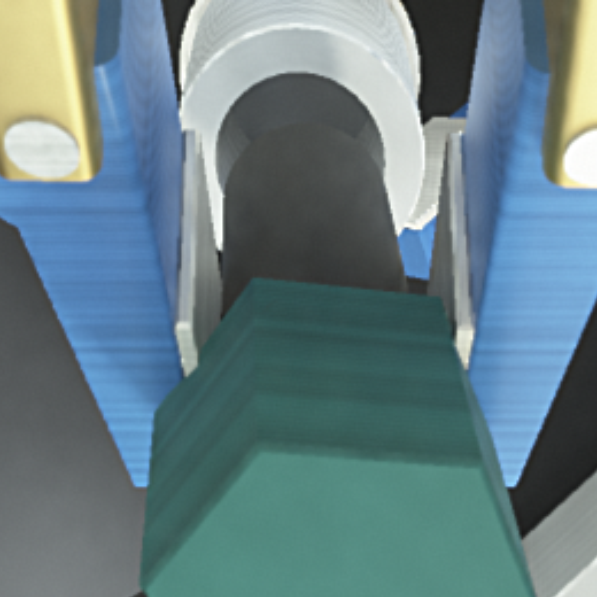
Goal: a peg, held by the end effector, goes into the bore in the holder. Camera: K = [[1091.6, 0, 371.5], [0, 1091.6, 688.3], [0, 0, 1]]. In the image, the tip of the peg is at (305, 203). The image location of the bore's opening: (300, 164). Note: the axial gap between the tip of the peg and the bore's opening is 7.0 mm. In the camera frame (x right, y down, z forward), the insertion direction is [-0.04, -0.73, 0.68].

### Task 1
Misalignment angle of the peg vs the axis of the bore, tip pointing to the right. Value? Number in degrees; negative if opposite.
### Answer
-2

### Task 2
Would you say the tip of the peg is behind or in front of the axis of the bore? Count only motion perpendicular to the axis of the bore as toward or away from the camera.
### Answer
behind

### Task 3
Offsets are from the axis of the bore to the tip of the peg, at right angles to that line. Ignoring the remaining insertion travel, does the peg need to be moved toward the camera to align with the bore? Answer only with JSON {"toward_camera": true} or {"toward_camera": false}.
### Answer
{"toward_camera": true}

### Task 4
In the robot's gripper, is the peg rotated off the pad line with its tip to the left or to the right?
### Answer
left
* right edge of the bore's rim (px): (385, 167)
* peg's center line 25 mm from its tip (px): (315, 302)
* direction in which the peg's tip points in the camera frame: [-0.09, -0.73, 0.67]
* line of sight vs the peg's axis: 23°
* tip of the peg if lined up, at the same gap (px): (300, 187)
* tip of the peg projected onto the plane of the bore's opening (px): (305, 179)
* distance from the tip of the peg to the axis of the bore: 0.19 cm
